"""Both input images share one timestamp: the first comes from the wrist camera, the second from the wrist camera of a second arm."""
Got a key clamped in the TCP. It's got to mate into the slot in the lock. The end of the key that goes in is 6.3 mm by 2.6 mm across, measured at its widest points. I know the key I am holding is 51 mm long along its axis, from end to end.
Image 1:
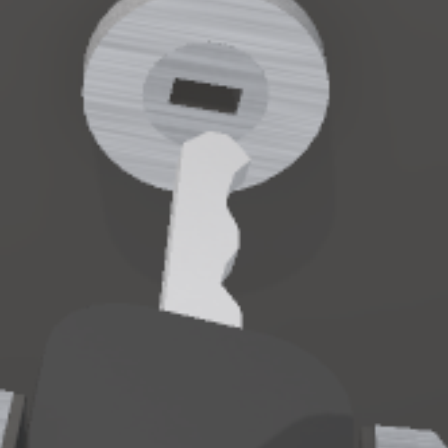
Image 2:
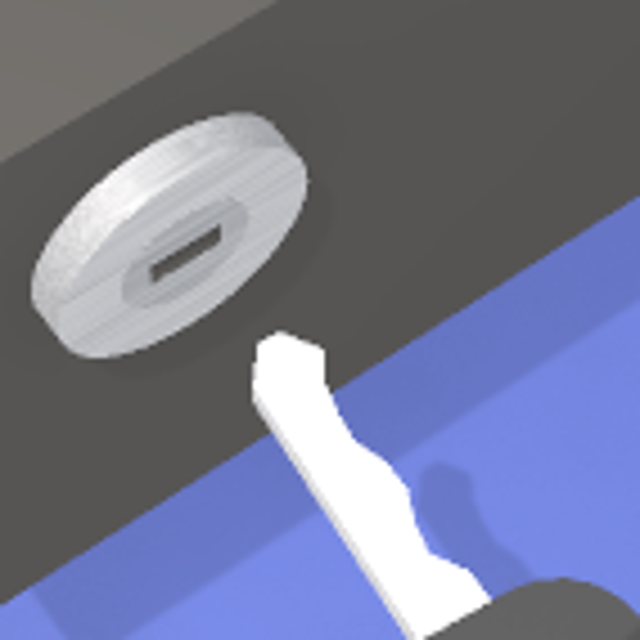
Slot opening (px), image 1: (205, 96)
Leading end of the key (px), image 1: (215, 144)
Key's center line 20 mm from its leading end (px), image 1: (204, 279)
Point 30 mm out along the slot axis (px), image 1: (216, 292)
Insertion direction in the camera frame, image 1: [0.02, -0.58, 0.81]
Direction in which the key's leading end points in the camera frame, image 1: [0.11, -0.57, 0.82]
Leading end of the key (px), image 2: (268, 345)
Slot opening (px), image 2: (185, 254)
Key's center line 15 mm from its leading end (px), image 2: (369, 497)
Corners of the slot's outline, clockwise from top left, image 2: (149, 266), (219, 223), (220, 242), (150, 285)
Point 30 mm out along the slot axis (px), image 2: (409, 536)
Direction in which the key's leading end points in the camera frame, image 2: [-0.52, -0.73, 0.44]
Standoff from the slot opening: 11.5 mm
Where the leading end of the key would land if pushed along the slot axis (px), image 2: (185, 240)
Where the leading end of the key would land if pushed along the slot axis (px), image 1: (211, 77)
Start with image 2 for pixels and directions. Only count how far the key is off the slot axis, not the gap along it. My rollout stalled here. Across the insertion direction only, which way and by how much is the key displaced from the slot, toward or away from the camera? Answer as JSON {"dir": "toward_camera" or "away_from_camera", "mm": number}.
{"dir": "toward_camera", "mm": 2.1}
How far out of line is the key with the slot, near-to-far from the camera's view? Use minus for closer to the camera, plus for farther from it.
-2.1 mm
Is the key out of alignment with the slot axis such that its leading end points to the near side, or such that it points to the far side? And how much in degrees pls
Far side, 1°
